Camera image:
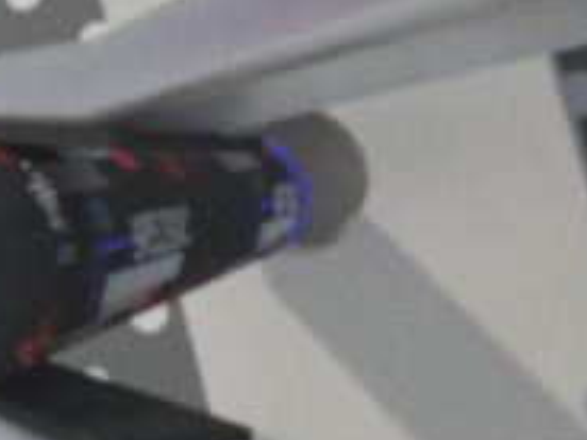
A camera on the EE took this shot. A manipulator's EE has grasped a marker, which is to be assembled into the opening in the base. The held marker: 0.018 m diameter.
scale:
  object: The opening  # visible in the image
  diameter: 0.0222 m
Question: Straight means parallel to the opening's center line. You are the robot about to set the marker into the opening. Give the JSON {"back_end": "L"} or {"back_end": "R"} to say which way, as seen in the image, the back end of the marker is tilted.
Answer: {"back_end": "R"}
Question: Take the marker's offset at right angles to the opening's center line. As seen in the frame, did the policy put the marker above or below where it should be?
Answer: Below
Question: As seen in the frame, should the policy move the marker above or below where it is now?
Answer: Above
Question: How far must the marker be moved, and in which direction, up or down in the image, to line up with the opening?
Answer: 2 mm up
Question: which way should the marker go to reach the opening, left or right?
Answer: right
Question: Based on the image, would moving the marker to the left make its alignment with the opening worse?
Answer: Yes
